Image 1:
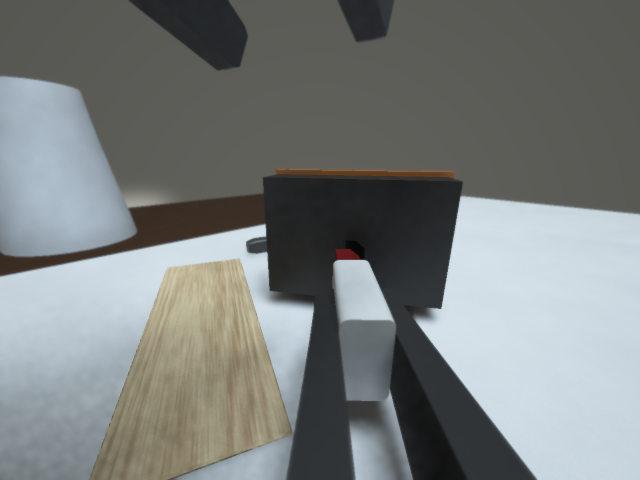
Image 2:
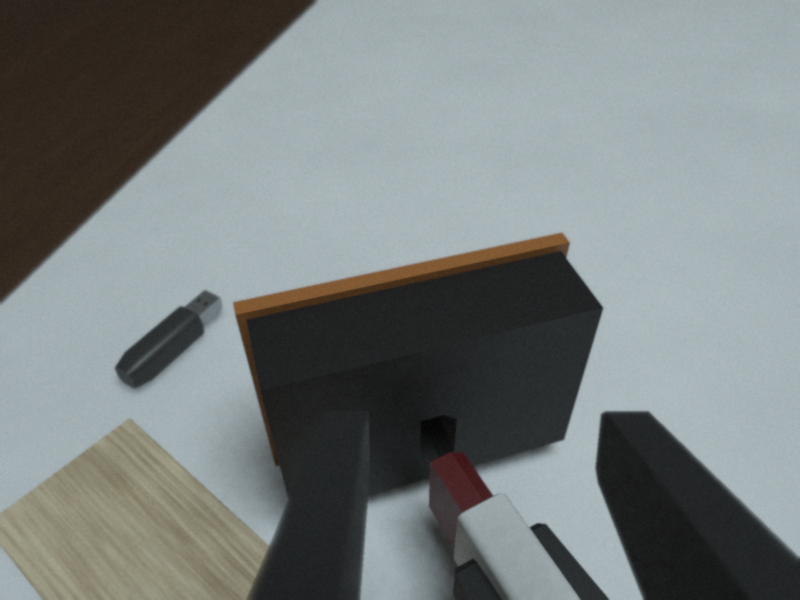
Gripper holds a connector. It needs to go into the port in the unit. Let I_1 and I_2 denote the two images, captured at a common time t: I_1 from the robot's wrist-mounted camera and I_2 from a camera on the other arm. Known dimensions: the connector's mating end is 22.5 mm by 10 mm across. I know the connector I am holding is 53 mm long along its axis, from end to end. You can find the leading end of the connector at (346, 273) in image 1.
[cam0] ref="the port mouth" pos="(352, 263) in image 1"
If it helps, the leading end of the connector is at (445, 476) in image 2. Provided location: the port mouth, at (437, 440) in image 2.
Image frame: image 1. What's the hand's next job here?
Tilt the connector's tail end 10.8° left, pivoting on its tip. Shift the connector 1.7 mm right. Then push it straight in.
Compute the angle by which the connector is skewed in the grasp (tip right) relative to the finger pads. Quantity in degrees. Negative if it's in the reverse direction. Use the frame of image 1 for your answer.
0.0
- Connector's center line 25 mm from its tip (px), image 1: (353, 303)
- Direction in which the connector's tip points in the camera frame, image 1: [0.01, -0.32, 0.95]
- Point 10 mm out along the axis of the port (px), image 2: (450, 471)
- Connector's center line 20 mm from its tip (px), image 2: (487, 541)
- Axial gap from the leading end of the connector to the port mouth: 11.0 mm
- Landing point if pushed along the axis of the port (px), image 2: (431, 442)
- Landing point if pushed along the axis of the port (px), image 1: (349, 263)
